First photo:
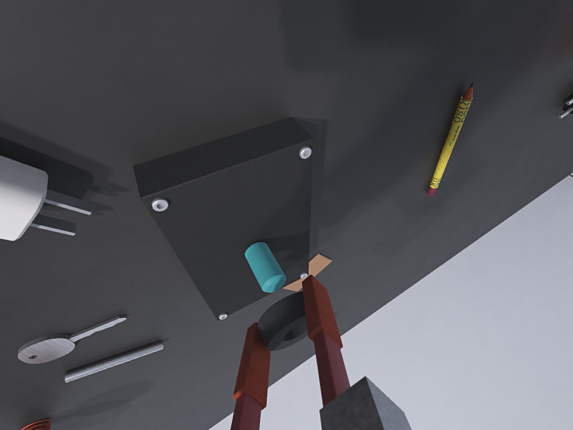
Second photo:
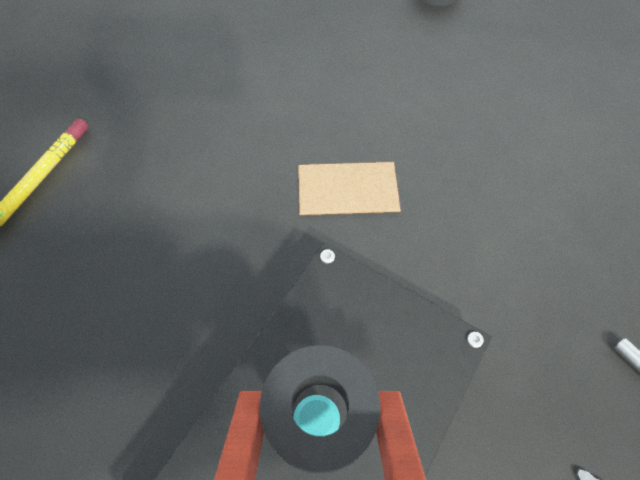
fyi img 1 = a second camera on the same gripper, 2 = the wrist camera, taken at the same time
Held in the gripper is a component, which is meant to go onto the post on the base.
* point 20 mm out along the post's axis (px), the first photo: (293, 318)
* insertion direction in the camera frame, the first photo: [-0.47, -0.65, 0.60]

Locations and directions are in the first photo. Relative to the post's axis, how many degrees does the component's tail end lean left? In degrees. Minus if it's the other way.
0.0
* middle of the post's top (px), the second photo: (316, 417)
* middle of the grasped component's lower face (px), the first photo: (286, 310)
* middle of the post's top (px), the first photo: (275, 286)
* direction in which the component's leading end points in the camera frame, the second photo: [0.00, 0.48, 0.88]
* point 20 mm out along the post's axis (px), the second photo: (316, 406)
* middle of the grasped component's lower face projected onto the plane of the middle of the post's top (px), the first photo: (273, 287)
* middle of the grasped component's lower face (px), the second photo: (319, 412)
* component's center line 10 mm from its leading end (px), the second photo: (319, 405)
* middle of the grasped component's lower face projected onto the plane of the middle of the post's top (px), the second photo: (319, 420)
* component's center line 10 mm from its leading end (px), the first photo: (295, 328)
